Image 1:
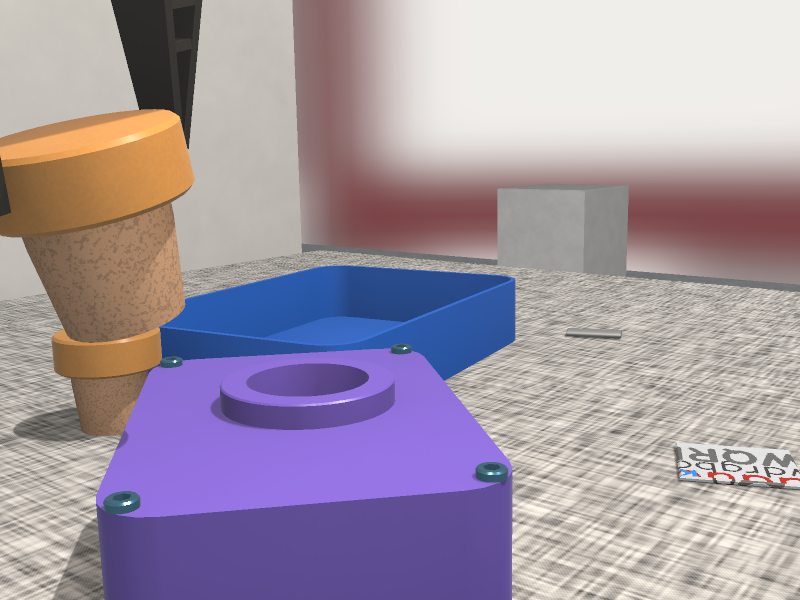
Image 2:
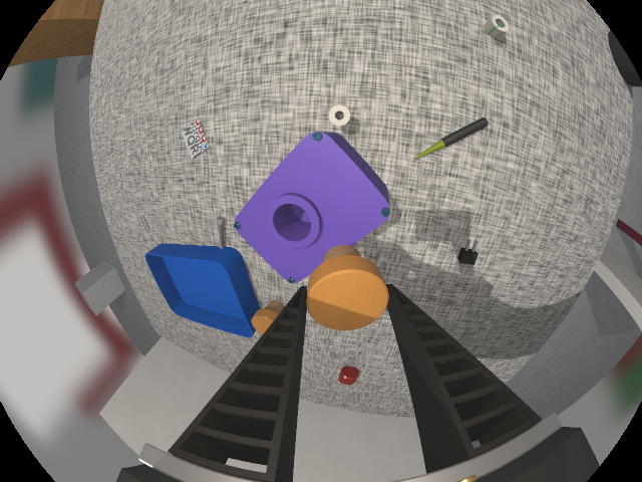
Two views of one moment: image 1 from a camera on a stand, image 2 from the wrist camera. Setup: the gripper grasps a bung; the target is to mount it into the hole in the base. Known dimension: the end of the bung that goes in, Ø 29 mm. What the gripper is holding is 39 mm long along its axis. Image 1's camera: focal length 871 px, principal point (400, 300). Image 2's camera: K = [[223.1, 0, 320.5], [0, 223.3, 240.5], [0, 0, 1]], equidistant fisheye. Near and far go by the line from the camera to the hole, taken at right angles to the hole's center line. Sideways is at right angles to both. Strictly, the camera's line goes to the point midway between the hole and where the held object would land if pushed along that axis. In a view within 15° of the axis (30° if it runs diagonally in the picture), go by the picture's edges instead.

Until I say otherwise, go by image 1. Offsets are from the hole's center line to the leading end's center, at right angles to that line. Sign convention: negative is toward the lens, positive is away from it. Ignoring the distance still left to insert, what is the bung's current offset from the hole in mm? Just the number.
-19.0

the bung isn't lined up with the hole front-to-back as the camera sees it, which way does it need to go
back, away from the camera

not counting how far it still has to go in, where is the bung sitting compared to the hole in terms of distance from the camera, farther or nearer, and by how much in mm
nearer, 19.0 mm

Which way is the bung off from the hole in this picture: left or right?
left

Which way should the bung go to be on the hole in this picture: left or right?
right

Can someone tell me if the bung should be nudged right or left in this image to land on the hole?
It should be nudged right.

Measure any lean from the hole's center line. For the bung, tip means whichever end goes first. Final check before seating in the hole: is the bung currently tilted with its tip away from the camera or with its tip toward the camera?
It is tilted with its tip 10° away from the camera.

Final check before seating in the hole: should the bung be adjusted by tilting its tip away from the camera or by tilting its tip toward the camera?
It should be adjusted by tilting its tip 10° toward the camera.

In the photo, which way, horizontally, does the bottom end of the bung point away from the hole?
Right

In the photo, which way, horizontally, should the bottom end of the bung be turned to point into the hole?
Left

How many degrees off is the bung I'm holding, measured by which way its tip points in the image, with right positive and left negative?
10°
